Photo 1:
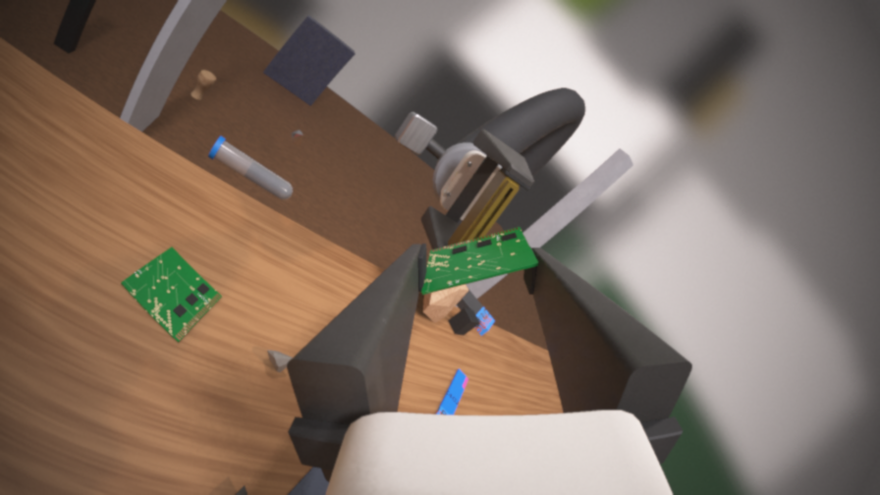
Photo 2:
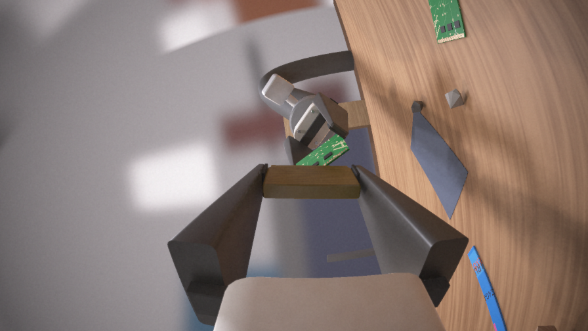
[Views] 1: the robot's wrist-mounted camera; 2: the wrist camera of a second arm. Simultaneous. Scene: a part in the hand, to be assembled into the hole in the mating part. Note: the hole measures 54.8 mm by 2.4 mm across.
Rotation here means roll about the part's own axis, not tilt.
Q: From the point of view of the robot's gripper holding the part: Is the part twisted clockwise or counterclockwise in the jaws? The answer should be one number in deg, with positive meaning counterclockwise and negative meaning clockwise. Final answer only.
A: 17.4

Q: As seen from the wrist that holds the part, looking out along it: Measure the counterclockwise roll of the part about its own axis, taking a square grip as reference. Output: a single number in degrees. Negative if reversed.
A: 17.4

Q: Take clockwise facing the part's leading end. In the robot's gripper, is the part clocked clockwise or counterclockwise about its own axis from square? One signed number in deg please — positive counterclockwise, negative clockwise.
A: -17.4

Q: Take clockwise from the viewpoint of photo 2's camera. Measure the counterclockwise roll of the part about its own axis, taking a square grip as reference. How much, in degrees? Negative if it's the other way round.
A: -17.4
